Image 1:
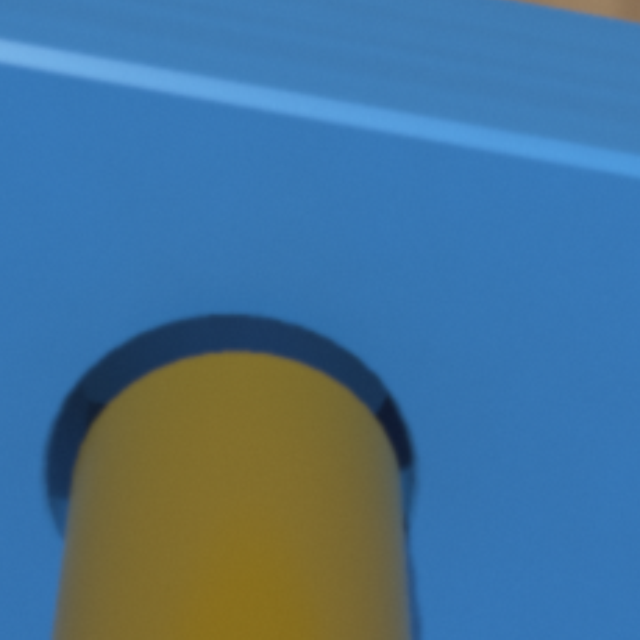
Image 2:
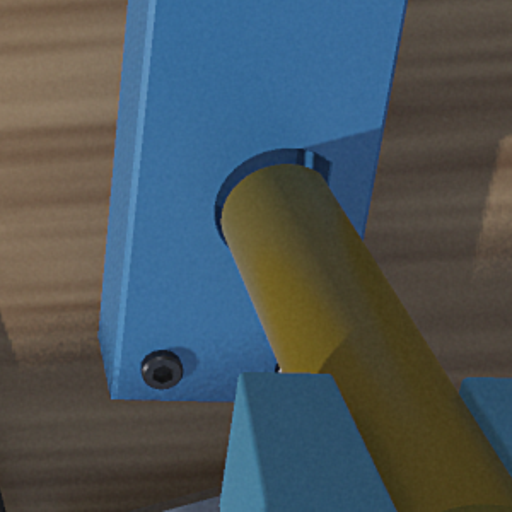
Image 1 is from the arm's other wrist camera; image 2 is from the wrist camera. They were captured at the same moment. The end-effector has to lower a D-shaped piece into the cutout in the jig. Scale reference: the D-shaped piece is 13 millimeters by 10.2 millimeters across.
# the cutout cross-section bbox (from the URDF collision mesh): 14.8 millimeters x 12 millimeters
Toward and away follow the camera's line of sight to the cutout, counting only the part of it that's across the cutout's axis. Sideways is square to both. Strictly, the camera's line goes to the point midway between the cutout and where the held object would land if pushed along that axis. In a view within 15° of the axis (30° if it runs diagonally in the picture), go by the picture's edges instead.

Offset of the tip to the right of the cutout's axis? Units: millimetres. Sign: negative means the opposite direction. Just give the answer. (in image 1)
0.3
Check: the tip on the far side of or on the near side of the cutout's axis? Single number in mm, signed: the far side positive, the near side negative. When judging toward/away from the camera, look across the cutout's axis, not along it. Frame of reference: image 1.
-0.7
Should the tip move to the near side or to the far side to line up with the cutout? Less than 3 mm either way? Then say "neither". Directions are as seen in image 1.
neither
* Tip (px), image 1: (236, 497)
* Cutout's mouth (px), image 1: (230, 482)
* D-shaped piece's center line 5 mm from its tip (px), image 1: (234, 578)
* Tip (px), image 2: (280, 216)
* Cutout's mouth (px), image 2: (282, 208)
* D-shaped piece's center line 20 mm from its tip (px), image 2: (336, 323)
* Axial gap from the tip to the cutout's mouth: 2.1 mm
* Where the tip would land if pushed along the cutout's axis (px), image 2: (275, 206)
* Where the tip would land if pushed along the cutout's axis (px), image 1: (237, 466)
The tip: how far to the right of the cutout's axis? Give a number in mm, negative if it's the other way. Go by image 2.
-0.6
